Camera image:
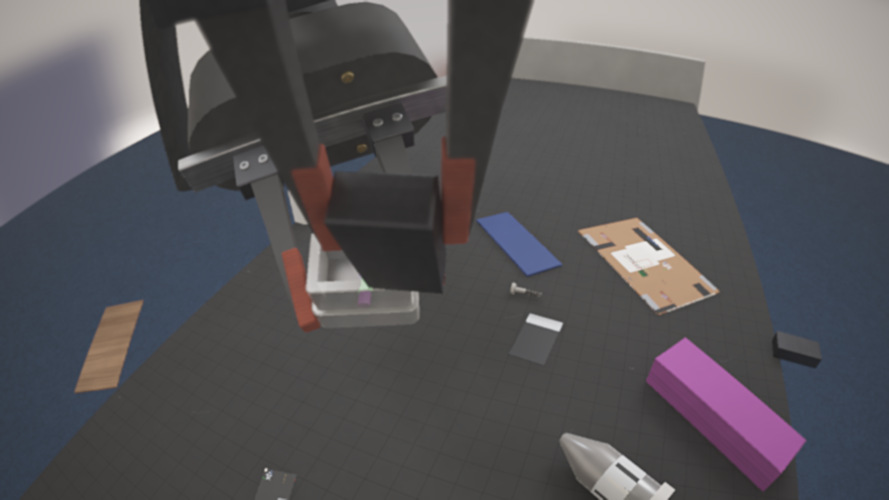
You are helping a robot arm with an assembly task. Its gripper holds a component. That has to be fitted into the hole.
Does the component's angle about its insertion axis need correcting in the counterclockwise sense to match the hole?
Yes.
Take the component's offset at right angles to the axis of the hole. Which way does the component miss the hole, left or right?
right
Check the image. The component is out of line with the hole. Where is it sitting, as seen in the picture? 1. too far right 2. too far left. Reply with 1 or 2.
1
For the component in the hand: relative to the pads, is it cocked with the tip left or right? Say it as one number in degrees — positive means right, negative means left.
4
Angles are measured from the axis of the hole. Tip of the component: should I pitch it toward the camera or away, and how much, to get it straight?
Toward, 10°
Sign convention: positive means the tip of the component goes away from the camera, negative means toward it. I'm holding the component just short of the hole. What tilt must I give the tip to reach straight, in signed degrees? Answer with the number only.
-10
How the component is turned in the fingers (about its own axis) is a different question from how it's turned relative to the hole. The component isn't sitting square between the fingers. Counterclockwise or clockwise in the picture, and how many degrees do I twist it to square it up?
Counterclockwise, 9°
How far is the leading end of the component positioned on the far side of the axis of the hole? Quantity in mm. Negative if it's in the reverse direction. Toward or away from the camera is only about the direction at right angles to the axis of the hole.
-9.0
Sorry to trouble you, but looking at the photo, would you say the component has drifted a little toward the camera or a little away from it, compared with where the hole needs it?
toward
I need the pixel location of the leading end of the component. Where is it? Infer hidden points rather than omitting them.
x=407, y=272
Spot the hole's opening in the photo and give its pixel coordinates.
x=358, y=258
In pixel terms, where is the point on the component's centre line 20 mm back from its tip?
x=398, y=246
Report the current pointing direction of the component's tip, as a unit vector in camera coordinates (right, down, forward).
[0.04, 0.36, 0.93]
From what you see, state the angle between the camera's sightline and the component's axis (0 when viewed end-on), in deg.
20
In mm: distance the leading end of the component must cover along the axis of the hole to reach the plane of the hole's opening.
1.4 mm
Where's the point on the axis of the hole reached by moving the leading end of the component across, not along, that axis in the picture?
x=357, y=256
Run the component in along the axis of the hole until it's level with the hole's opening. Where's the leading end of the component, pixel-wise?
x=408, y=274
